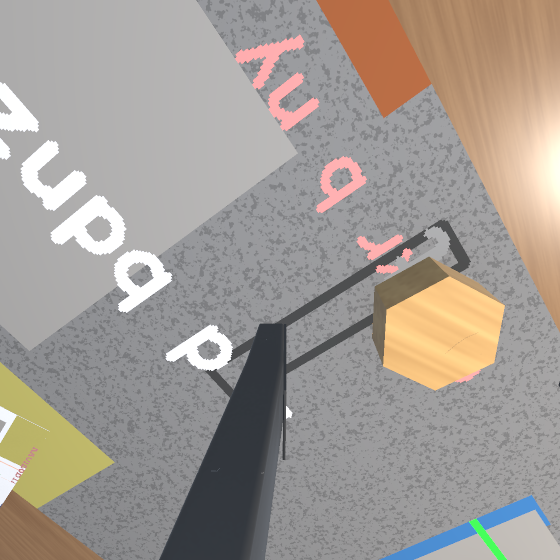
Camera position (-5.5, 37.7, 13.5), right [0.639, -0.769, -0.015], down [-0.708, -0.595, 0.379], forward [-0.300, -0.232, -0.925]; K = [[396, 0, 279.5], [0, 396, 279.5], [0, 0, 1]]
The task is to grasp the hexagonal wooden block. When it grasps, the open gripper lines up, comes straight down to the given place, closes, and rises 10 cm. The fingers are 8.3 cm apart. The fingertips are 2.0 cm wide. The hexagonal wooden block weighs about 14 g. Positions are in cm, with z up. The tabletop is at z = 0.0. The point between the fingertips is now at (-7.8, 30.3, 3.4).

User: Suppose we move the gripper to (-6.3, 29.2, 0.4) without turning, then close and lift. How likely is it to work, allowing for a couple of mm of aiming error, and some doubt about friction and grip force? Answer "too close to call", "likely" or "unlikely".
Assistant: likely
